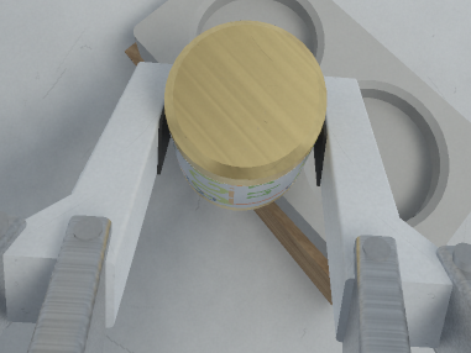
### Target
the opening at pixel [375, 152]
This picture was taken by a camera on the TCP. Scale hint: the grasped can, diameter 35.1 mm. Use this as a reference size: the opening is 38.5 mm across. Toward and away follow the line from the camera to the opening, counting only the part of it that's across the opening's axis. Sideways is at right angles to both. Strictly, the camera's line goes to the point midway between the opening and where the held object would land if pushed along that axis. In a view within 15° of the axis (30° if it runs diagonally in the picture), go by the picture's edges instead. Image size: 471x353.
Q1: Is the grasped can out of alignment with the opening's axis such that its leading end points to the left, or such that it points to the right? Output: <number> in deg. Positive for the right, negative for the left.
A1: 0
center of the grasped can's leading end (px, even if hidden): (242, 141)
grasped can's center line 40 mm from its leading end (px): (246, 94)
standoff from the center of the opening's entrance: 6.5 mm
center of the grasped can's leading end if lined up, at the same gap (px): (380, 146)
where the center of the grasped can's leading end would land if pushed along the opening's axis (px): (241, 147)
